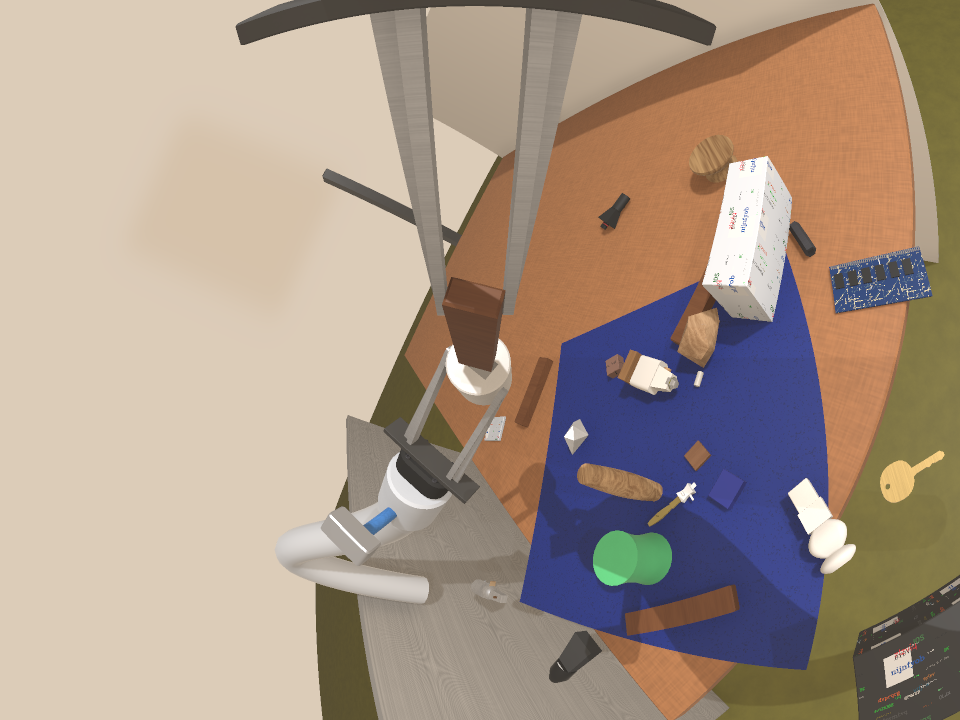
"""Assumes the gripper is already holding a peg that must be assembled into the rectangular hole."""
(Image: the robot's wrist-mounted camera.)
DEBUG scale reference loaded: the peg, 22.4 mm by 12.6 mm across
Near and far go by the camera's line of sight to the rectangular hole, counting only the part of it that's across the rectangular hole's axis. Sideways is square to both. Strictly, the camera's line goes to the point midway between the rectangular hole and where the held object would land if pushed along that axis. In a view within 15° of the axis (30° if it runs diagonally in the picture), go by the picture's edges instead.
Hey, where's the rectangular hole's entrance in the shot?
(478, 361)
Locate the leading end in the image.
(477, 359)
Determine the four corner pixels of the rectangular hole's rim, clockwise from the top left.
(471, 343), (498, 364), (485, 379), (458, 358)
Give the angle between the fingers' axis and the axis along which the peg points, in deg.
15
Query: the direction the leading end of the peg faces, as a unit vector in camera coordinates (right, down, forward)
[0.01, 0.22, 0.97]
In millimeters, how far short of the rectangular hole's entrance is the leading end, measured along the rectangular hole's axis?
Unclear at this size: roughly 0 to 20 mm. A closer look would settle it.
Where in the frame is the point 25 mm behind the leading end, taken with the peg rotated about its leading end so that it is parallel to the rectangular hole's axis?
(473, 348)
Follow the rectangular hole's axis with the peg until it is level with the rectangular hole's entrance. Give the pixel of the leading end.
(478, 361)
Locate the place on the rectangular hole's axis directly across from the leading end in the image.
(477, 359)
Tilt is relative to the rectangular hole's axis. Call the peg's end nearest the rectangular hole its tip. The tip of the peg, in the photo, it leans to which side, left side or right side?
left
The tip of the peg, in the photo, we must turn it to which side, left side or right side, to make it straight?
right
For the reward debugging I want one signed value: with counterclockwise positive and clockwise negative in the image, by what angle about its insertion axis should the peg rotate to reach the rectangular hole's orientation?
-24°
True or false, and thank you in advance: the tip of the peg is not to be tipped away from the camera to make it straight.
True
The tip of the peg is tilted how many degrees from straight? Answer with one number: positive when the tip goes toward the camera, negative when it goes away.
-4°
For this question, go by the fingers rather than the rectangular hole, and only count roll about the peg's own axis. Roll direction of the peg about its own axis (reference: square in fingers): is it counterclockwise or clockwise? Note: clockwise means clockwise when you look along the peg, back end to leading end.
clockwise
